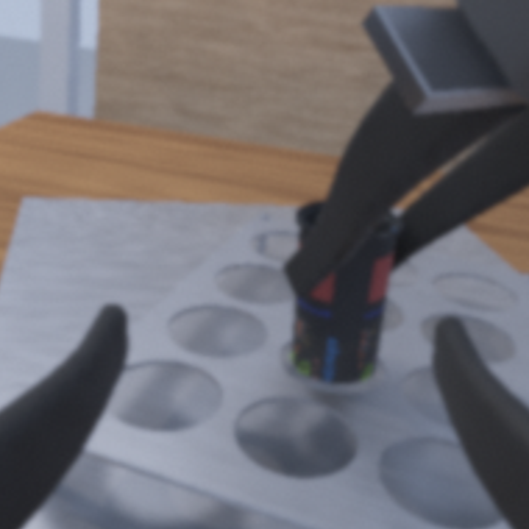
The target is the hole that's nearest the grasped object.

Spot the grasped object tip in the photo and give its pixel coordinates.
x=333, y=359
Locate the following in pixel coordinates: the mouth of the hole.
x=332, y=361
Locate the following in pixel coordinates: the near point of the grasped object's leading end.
x=330, y=383
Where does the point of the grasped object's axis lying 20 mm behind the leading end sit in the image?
x=339, y=308
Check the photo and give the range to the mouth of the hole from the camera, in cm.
27.0 cm
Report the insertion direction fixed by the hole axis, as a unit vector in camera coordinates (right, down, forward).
[-0.12, 0.94, 0.31]
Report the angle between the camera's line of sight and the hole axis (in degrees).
59
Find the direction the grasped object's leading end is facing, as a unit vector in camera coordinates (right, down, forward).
[-0.07, 0.95, 0.30]
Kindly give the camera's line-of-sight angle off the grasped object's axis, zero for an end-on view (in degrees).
59
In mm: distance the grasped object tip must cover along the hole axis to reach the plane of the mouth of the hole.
2 mm
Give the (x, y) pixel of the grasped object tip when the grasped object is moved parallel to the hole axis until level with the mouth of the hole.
x=332, y=365
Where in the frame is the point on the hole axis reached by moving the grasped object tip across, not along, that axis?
x=333, y=356
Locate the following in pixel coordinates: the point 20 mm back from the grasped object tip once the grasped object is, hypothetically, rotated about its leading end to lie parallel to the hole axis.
x=342, y=309
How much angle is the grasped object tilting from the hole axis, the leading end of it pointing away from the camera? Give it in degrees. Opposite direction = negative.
0
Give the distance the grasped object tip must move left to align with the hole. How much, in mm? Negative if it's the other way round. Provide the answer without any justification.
0
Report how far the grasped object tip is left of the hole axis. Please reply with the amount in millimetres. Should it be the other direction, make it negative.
0
